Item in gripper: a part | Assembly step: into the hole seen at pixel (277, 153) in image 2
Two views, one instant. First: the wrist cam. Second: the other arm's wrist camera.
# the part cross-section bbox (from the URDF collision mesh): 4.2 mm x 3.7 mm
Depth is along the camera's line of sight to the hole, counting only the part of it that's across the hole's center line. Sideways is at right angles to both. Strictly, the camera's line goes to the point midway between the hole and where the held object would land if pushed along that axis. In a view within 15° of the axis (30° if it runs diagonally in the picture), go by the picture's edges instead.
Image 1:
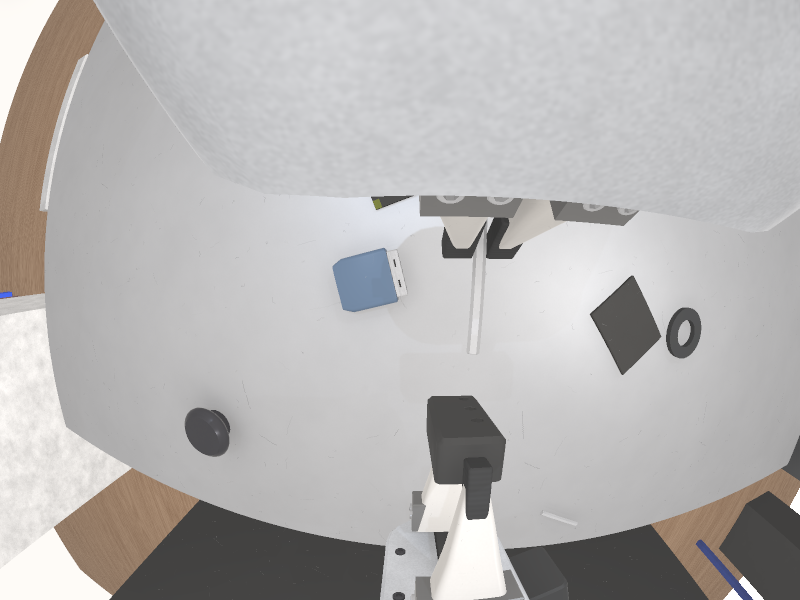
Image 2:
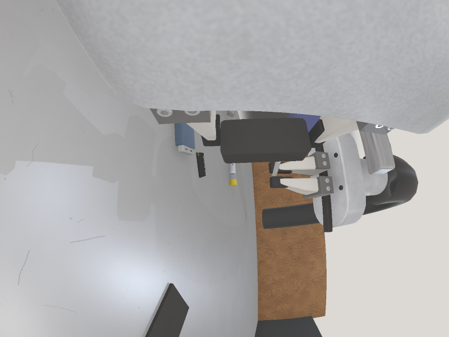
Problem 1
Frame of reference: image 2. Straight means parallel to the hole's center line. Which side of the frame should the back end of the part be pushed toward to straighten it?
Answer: Left
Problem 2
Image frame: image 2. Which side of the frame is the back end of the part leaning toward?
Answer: Right
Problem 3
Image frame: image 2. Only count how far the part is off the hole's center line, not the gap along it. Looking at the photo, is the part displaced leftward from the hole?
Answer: No
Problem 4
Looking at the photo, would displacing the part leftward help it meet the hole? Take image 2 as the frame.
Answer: Yes
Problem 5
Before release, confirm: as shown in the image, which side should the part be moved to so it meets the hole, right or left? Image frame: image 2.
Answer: Left
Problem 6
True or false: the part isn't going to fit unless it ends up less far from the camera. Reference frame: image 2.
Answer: True
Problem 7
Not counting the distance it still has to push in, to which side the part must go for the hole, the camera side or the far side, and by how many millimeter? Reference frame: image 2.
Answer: To the camera side, 6 mm.
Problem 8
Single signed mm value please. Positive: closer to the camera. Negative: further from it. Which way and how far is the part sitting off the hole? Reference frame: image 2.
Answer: -6
